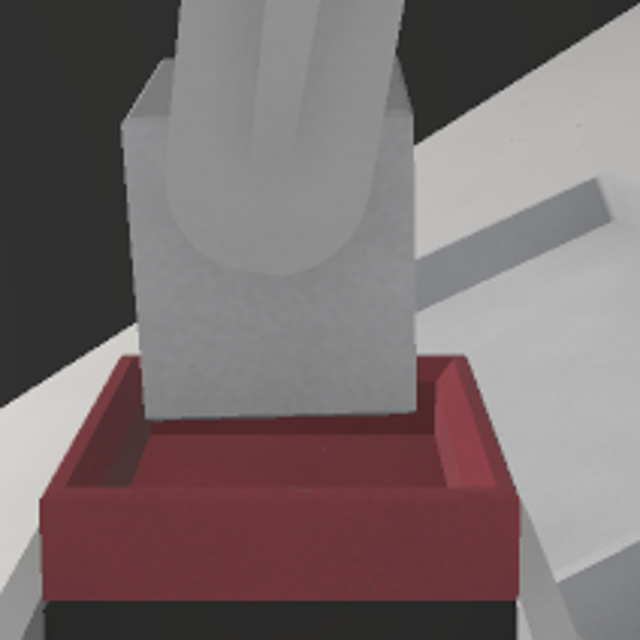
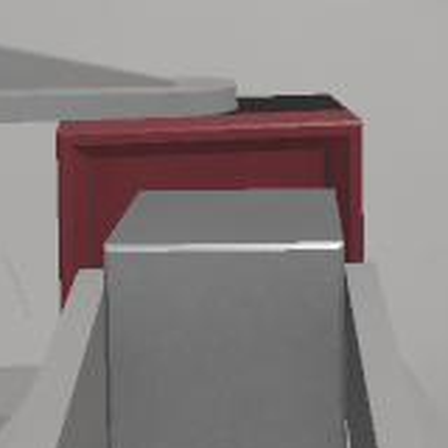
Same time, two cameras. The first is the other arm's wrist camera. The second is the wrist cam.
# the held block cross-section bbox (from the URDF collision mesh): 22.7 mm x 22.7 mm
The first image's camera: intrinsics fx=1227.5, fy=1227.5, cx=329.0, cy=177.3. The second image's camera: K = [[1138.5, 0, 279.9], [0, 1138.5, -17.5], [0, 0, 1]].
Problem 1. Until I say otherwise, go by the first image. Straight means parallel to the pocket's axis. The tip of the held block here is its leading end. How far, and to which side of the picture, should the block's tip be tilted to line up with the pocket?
2° to the left

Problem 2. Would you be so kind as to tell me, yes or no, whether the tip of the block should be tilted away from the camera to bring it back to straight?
No

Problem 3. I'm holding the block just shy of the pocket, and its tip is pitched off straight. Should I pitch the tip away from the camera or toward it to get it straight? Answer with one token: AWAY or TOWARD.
TOWARD

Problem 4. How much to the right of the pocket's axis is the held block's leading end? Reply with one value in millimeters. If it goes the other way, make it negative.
-0.2

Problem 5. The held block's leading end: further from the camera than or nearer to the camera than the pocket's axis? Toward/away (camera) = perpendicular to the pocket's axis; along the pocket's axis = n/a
further

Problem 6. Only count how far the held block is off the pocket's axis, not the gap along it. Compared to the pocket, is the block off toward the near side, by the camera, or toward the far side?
Toward the far side, 2.5 mm.

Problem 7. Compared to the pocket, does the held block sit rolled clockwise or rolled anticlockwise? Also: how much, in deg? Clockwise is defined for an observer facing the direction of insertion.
0°

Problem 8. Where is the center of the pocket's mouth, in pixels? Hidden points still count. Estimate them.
(287, 413)

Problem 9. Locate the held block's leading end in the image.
(285, 360)

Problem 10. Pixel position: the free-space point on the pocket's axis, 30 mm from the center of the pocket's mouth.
(286, 84)

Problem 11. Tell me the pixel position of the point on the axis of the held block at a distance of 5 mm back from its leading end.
(283, 310)

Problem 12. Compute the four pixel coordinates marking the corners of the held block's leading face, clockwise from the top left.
(181, 315), (396, 310), (409, 413), (152, 420)

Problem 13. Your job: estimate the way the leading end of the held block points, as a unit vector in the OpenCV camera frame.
[0.03, 0.95, 0.30]

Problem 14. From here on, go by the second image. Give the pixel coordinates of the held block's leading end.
(238, 285)

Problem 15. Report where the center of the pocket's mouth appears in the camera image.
(214, 278)

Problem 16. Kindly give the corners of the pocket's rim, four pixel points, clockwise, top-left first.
(87, 161), (333, 151), (336, 390), (93, 407)

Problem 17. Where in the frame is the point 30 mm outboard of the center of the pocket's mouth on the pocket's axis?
(240, 373)

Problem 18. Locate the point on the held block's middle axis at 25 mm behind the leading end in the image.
(225, 360)

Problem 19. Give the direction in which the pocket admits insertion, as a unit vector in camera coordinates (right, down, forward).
[-0.14, -0.05, 0.99]

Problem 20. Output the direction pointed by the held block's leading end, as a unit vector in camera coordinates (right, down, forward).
[0.01, -0.02, 1.00]

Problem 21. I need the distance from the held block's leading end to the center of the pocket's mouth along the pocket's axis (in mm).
4.2 mm

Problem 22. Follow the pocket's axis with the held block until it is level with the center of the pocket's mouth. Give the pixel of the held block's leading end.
(235, 274)

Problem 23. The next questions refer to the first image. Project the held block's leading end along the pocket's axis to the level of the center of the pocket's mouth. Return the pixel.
(285, 404)

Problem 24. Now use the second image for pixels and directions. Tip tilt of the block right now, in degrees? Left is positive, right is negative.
-8°

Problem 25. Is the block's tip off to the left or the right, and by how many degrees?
The right, 8°
